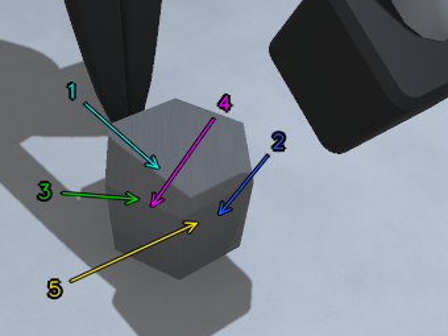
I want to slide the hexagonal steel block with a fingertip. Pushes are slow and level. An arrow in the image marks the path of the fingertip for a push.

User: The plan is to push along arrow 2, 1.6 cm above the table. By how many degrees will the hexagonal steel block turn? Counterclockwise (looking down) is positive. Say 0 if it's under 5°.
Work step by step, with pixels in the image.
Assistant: The push goes from [267, 155] to [219, 213].
In the image, it goes mostly down.
The center of mass is at [177, 188]. Projected to the push's height, it's at [177, 193].
The push's line passes right of the center of mass.
Pushing down, right of the center of mass, turns it clockwise.
Answer: -34
